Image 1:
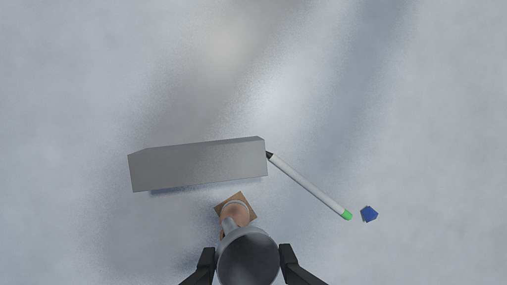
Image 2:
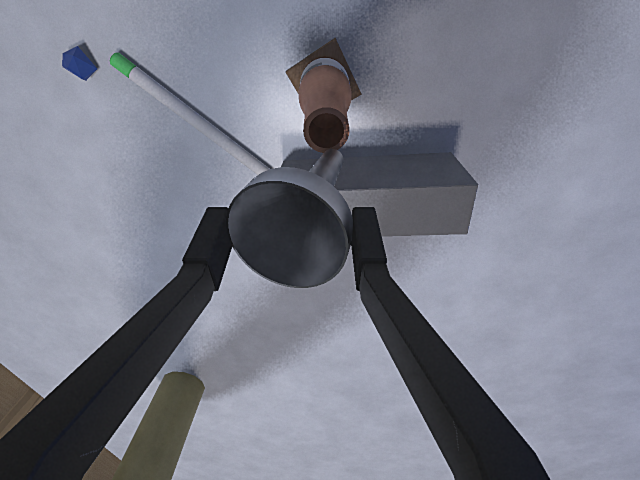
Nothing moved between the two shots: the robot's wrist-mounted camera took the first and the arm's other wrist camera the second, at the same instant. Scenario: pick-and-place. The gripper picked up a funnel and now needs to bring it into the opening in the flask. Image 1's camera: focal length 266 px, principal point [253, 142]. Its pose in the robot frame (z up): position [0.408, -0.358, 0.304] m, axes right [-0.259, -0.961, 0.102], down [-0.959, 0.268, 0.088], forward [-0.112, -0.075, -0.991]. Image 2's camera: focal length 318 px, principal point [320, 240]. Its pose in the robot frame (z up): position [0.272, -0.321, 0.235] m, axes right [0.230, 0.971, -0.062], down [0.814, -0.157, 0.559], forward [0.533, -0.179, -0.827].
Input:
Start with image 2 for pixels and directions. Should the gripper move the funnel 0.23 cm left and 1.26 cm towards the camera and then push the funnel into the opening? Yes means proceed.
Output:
No. Tilt the funnel's rear end 13.6° right and 6.1° away from the camera, pivoting on its tip. Then make that move, and push it straight in.
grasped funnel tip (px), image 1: [227, 223]
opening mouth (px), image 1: [232, 236]
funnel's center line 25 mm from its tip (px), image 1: [234, 235]
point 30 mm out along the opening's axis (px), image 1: [230, 250]
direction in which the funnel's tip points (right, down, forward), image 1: [-0.28, -0.06, 0.96]
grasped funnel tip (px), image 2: [332, 159]
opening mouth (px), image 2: [326, 131]
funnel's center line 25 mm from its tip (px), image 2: [320, 180]
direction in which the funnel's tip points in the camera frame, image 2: [0.24, -0.56, 0.79]
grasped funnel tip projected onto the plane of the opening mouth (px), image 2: [332, 156]
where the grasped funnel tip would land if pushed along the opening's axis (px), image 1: [228, 222]
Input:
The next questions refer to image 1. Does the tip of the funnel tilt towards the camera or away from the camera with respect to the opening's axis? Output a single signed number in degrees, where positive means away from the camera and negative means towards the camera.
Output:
-2.2
